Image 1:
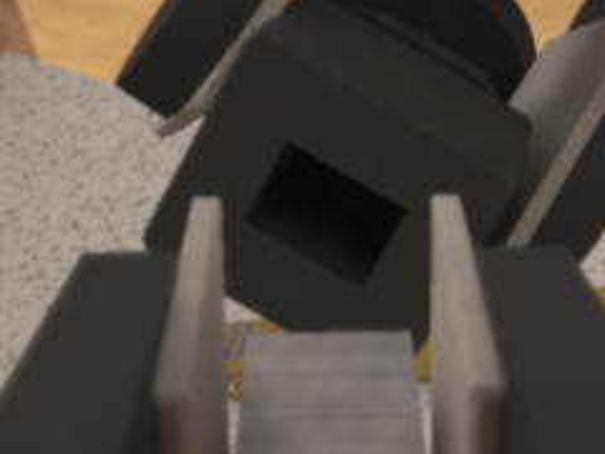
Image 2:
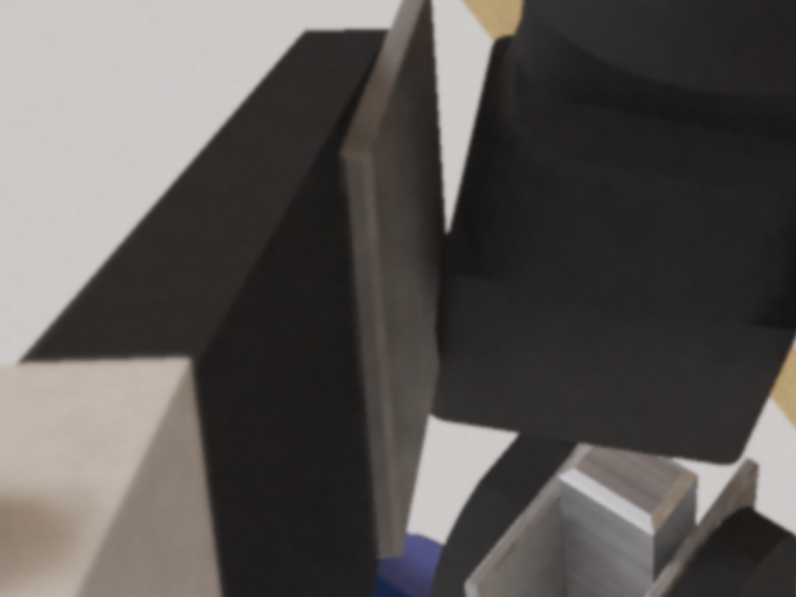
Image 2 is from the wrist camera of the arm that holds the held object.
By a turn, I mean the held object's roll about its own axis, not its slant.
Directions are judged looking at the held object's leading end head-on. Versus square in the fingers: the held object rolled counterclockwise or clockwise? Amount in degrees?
8° counterclockwise

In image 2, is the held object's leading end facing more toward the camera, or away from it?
Away
